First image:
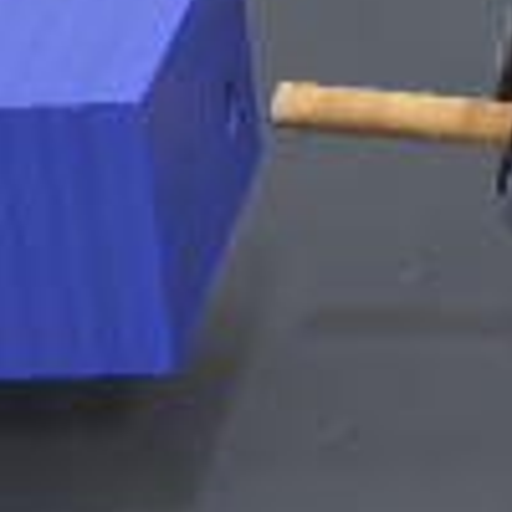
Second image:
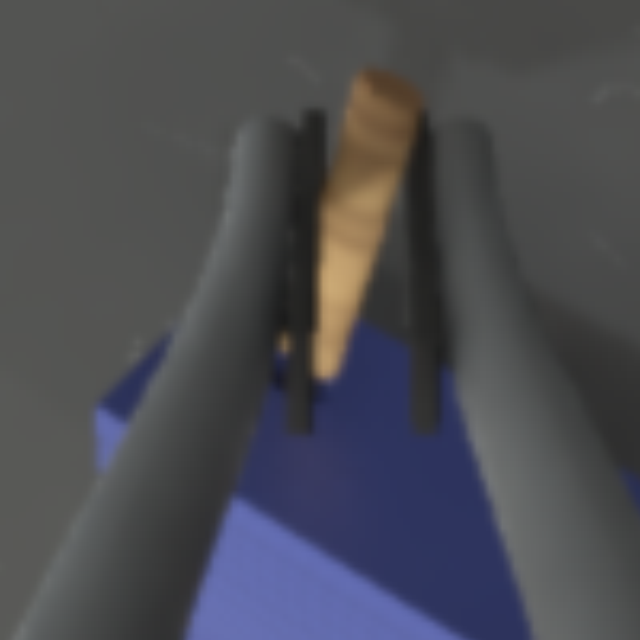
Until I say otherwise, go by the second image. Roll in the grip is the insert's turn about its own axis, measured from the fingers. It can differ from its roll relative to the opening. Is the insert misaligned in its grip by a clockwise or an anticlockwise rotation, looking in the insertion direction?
Clockwise
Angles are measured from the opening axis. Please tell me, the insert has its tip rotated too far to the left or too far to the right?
Too far to the left.
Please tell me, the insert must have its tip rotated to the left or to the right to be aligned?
To the right.
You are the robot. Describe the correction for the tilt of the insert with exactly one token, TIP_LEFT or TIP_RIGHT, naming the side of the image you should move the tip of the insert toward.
TIP_RIGHT
